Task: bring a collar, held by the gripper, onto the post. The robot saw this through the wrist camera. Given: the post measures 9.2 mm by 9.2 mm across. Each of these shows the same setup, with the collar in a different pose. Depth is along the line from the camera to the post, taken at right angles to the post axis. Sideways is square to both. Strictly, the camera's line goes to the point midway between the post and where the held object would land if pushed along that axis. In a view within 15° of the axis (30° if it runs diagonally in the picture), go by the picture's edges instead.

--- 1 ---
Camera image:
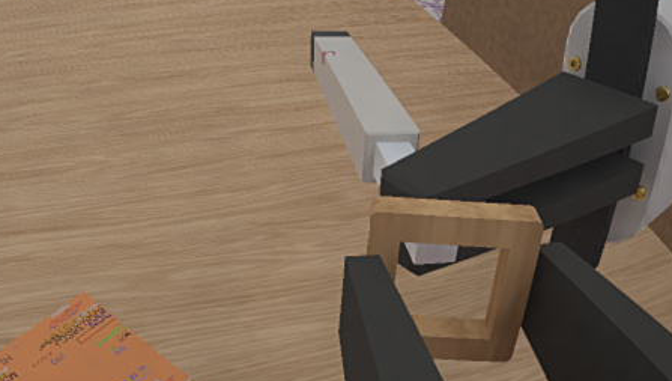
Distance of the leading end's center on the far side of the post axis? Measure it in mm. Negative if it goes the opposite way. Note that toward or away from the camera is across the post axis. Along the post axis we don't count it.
-10

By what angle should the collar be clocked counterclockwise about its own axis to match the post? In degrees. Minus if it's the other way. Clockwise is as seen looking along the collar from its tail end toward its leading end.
0.0

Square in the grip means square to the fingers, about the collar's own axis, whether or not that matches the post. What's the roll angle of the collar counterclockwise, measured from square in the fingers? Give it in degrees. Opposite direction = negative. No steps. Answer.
-0.5

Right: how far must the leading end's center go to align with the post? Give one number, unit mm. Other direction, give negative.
1

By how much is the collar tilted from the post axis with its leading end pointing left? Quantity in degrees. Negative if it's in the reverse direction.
-9.1

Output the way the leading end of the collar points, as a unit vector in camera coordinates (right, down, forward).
[0.22, -0.34, 0.91]

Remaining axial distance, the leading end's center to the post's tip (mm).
21 mm

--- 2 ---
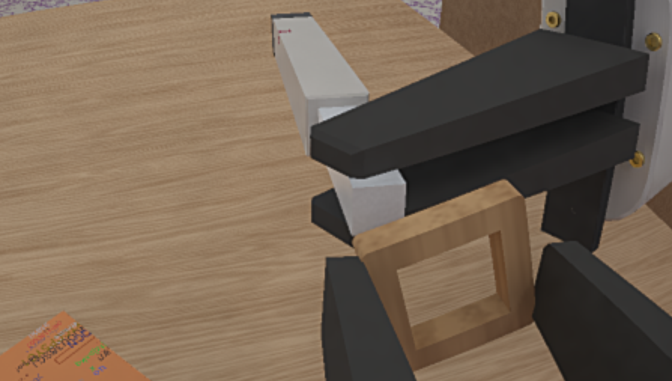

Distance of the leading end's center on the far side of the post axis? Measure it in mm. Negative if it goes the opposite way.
13

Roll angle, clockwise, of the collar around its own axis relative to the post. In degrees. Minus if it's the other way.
-15.5

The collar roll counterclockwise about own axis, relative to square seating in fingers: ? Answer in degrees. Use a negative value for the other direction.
18.3

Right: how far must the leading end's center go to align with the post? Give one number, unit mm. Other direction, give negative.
-5

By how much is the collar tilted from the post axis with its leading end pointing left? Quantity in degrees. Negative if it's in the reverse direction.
2.7

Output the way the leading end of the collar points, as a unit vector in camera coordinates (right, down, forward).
[-0.06, -0.37, 0.93]

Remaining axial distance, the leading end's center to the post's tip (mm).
7 mm

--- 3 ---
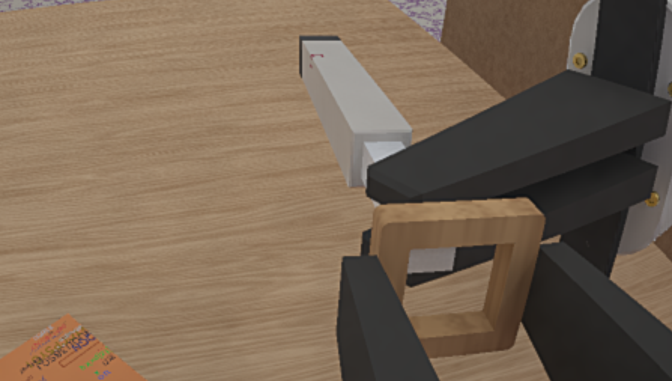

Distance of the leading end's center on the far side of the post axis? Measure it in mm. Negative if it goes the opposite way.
0

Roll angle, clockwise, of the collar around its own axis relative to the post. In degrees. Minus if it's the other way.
0.0

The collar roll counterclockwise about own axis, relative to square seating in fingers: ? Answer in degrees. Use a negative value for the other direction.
0.0

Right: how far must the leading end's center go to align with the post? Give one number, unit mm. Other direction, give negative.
0

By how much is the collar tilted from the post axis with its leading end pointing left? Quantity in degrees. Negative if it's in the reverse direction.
0.0

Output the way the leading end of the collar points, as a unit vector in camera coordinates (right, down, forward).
[-0.01, -0.37, 0.93]

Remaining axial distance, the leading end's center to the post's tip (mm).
7 mm

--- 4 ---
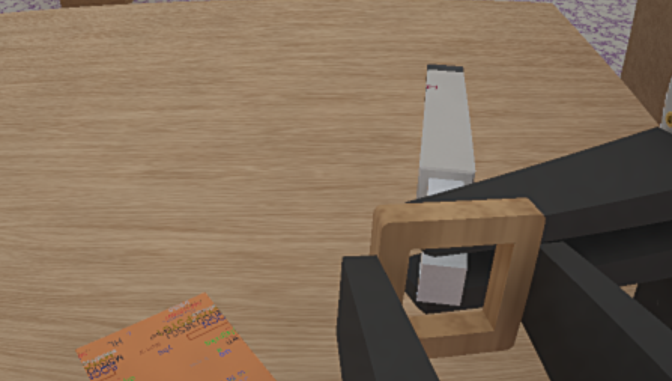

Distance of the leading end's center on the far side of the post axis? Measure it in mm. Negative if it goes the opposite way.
-14

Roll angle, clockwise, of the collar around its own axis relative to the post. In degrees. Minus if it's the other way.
0.5

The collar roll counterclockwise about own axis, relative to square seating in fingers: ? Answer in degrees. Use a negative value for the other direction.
0.0

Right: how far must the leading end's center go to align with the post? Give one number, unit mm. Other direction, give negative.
-1

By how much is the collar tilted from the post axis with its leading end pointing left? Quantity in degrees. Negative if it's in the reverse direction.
18.7

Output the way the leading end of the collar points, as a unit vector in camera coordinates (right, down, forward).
[-0.01, -0.37, 0.93]

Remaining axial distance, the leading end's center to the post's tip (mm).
16 mm

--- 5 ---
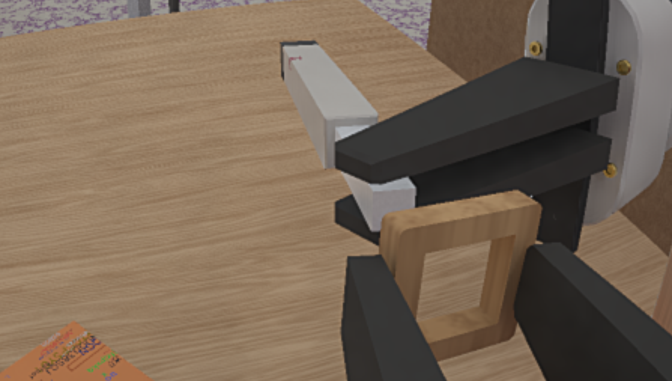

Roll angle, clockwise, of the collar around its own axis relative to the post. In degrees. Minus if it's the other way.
2.2

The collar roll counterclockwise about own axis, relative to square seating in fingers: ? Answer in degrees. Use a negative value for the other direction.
0.1

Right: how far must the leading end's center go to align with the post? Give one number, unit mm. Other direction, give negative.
-2

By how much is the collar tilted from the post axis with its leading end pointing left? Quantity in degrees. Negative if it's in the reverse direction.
10.6

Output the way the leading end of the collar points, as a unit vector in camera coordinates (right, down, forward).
[-0.25, -0.32, 0.91]

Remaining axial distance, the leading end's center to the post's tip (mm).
27 mm

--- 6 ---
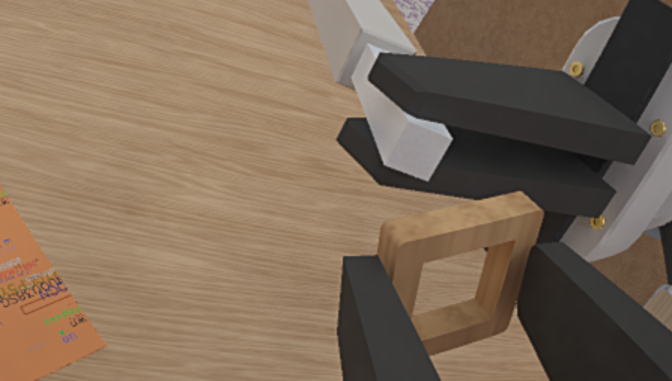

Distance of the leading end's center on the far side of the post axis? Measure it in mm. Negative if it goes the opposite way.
15

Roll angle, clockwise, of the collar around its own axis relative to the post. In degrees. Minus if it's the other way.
-21.9

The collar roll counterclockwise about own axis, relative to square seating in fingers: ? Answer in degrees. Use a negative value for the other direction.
0.0

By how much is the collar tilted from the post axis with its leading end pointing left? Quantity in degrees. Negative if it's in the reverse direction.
14.0

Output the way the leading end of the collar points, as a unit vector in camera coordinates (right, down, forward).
[-0.25, -0.46, 0.85]

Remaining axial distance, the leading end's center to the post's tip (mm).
15 mm

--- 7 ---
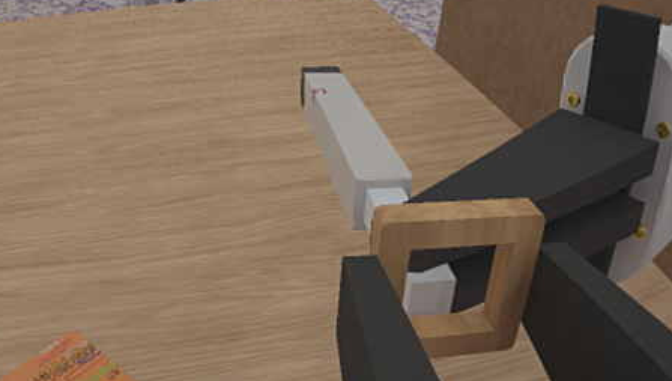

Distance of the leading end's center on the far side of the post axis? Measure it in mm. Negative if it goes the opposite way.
-14

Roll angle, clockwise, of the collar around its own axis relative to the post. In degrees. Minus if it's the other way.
0.0

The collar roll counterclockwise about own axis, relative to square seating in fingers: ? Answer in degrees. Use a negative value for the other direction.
0.0

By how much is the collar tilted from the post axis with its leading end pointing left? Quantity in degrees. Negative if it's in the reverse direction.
-0.5

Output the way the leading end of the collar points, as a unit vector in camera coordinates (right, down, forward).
[-0.01, -0.37, 0.93]

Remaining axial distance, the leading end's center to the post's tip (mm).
11 mm

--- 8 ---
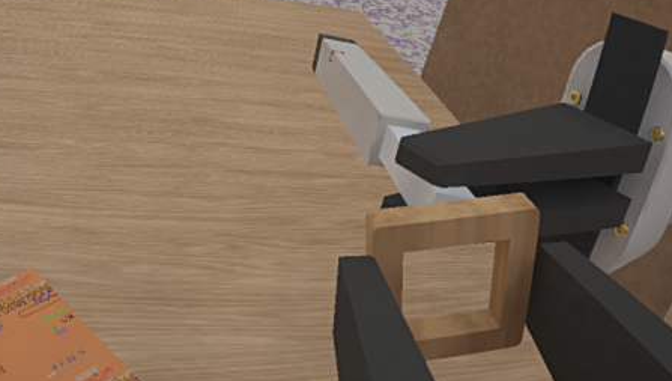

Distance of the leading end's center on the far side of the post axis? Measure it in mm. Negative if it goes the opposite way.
-7

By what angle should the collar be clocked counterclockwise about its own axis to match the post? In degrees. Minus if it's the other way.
-16.2

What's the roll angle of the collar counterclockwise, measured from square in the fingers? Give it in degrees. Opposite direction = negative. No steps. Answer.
5.2

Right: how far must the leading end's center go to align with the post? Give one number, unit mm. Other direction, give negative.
7

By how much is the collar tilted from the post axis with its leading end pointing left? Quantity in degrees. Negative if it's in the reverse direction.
-1.3

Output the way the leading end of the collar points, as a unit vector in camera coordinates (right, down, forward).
[0.02, -0.35, 0.94]

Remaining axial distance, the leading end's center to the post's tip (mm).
24 mm
